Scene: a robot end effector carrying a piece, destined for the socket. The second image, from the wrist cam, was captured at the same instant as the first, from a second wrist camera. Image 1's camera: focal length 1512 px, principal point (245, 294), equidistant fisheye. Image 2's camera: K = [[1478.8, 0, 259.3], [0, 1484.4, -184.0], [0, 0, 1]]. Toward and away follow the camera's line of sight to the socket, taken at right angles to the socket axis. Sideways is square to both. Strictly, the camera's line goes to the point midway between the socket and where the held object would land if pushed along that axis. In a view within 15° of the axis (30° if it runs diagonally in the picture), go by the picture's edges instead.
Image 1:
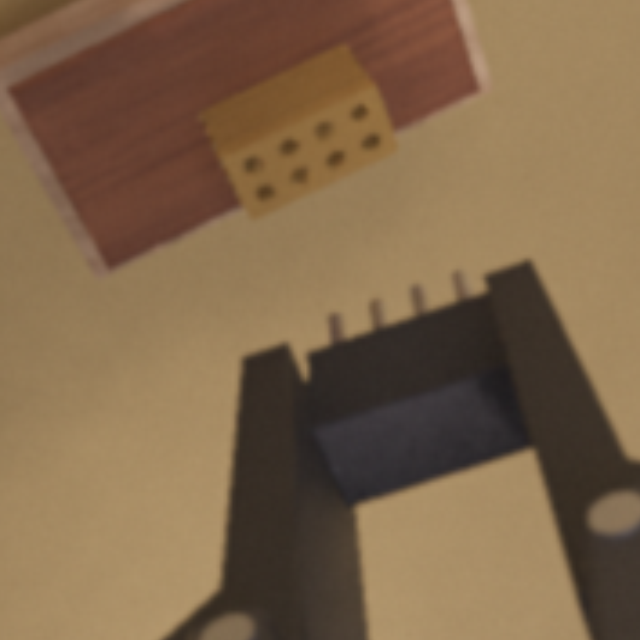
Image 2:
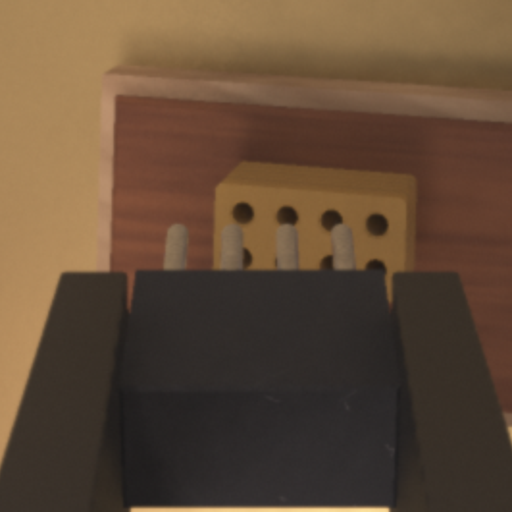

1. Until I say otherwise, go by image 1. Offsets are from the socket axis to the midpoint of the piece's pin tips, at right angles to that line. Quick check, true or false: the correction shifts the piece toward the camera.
True

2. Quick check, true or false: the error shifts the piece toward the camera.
False

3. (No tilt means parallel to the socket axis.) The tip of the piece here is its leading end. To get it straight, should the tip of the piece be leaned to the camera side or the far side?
Lean it 18° to the camera side.

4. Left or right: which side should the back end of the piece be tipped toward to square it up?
Right

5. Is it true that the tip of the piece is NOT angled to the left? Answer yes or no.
yes
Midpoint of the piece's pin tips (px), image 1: (404, 316)
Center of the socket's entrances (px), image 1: (313, 154)
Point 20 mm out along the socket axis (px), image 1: (368, 244)
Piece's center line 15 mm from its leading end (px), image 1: (416, 382)
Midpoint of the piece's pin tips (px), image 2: (259, 257)
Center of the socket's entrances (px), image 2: (308, 242)
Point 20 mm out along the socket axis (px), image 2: (272, 298)
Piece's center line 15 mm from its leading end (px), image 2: (259, 358)
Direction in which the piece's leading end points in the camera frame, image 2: [0.00, -0.28, 0.96]
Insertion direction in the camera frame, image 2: [0.21, 0.01, 0.98]
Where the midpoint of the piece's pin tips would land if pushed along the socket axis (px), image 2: (310, 187)
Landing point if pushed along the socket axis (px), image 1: (326, 188)

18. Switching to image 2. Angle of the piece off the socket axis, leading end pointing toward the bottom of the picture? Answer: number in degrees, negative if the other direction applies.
-16
